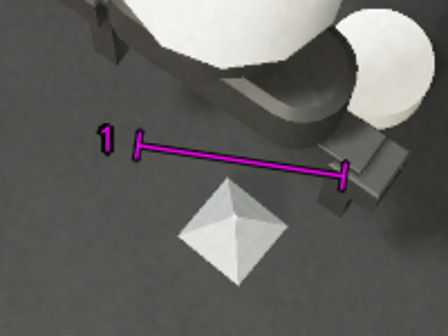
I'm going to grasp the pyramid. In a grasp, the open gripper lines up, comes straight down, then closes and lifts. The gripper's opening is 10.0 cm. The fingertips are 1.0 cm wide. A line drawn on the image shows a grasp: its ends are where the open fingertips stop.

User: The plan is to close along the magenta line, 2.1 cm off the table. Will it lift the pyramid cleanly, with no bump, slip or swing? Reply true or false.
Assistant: false
